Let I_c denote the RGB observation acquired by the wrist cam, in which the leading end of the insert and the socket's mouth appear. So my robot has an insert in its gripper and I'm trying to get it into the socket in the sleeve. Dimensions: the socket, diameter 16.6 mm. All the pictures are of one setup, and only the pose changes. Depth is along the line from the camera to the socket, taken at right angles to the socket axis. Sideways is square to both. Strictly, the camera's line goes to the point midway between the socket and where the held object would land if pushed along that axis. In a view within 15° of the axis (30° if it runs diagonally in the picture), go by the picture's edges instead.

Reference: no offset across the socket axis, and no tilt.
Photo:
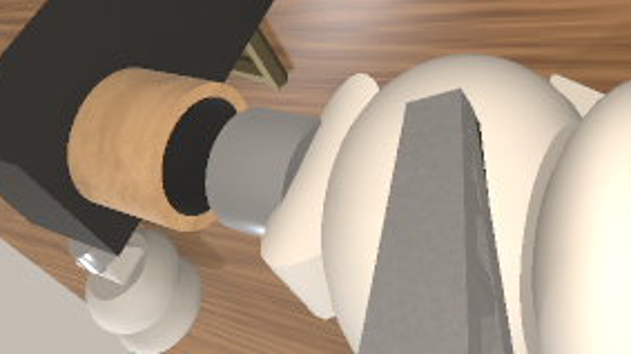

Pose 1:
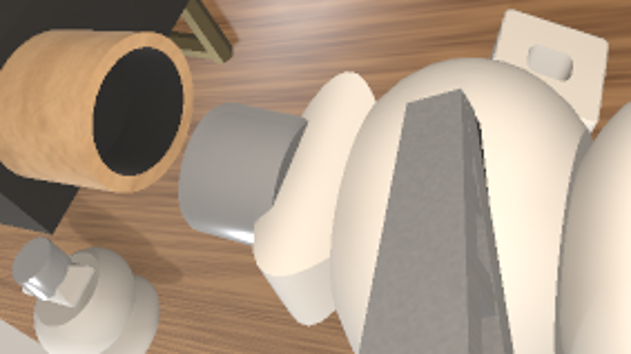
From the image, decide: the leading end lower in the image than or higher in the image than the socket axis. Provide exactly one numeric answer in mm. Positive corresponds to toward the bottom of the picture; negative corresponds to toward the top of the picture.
+5.7

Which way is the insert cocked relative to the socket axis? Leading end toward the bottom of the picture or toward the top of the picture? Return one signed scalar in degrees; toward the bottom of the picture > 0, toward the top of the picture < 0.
-5

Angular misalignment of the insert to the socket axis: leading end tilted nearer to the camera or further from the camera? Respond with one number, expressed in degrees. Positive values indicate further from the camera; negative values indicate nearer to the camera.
-10

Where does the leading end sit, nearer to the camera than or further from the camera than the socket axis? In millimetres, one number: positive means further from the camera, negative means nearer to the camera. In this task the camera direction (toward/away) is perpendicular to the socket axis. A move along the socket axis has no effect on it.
+6.8
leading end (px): (213, 163)

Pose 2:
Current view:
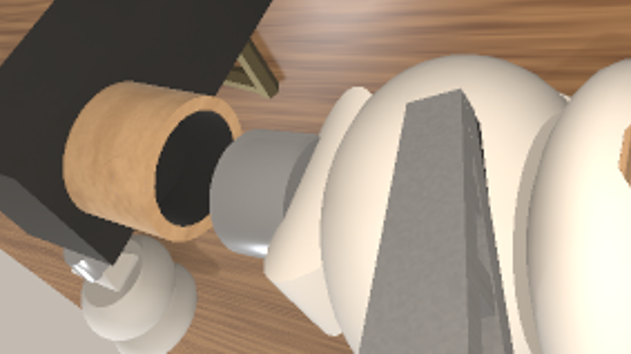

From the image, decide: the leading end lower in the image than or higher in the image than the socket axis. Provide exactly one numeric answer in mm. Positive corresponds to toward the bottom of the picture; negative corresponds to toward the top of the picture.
+1.1

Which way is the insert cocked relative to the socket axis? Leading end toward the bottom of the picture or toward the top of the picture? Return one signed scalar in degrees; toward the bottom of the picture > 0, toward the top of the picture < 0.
+4

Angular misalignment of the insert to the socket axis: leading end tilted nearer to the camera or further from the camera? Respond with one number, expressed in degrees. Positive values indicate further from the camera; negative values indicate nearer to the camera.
+4

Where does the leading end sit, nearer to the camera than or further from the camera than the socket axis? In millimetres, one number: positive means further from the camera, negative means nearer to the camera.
-1.2
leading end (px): (249, 189)

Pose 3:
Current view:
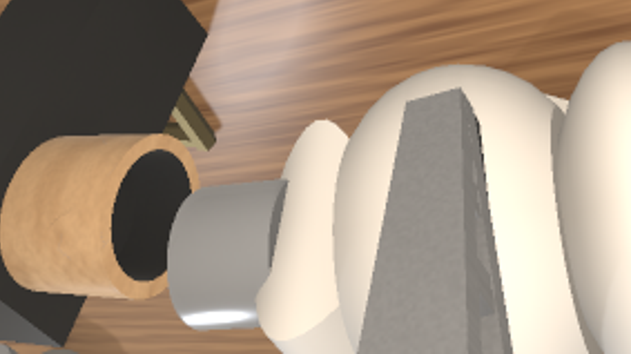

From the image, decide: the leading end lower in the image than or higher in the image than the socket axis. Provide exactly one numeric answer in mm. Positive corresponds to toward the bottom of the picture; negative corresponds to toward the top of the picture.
+4.8

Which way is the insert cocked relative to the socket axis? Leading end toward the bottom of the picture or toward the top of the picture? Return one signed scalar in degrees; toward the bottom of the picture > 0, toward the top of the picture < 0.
+6

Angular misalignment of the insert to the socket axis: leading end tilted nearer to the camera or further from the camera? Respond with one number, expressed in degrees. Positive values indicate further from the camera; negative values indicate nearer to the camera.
-7

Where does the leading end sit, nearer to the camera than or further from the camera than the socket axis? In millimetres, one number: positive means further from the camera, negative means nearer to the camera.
-2.7
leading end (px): (200, 256)

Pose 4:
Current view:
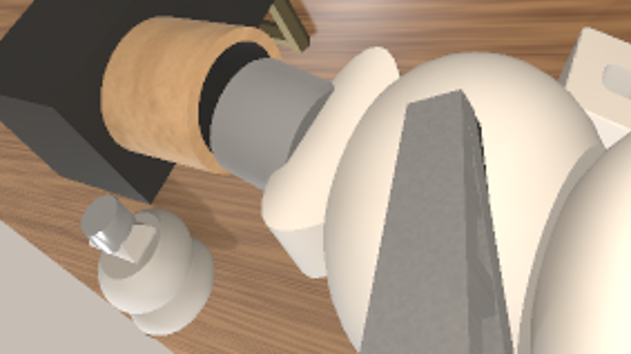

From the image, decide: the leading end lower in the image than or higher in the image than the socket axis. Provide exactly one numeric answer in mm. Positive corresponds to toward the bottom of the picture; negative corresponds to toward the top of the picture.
+1.5

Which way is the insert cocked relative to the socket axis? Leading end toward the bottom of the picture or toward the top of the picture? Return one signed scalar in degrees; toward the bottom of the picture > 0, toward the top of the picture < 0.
-10

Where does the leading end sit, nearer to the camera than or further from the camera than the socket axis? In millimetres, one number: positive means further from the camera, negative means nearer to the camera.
-0.8
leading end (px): (249, 112)

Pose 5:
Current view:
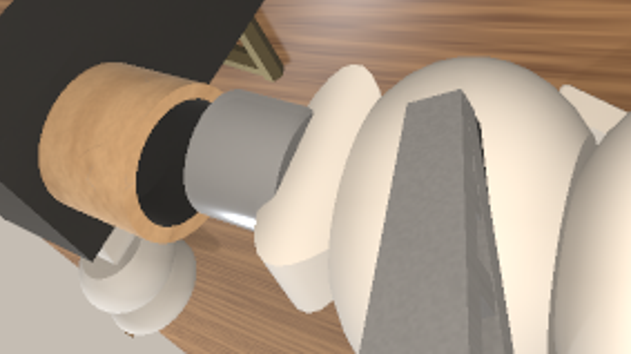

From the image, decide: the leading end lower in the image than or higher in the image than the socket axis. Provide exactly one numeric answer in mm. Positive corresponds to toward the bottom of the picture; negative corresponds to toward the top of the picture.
-2.8

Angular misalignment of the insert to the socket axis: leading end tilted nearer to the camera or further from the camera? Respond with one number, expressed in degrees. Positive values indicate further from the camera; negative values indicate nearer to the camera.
-11

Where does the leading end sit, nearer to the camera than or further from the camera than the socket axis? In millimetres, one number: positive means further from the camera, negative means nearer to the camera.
+1.2
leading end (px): (219, 148)

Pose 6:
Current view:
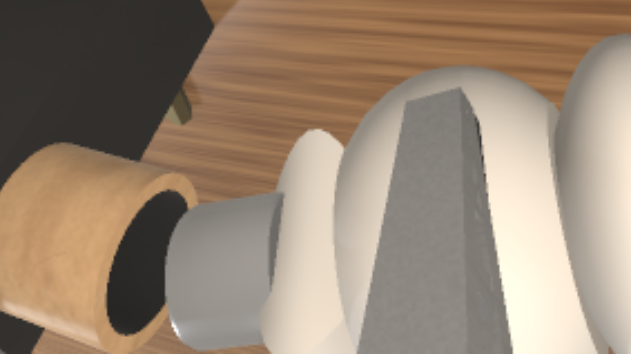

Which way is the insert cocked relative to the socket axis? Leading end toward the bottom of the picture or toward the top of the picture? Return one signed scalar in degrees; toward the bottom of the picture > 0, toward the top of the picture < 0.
+19

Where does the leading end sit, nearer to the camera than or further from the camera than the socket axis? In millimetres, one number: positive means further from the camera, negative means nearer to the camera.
+3.3
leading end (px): (197, 275)

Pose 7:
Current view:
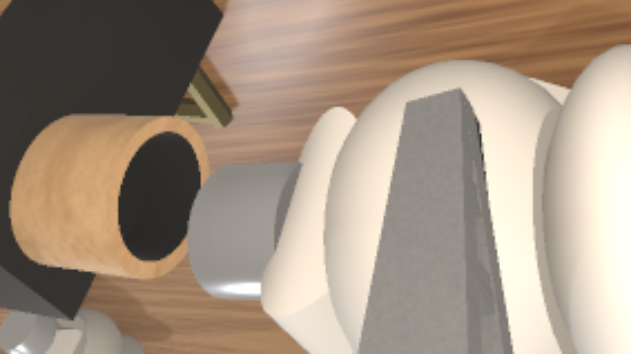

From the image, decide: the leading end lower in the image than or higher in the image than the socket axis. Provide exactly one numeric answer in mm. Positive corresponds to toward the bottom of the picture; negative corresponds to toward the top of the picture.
+3.5

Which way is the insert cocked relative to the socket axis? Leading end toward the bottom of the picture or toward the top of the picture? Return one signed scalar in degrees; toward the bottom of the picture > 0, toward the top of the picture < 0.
+4

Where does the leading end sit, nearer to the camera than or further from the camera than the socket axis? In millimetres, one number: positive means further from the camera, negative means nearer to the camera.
+3.3
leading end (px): (225, 229)
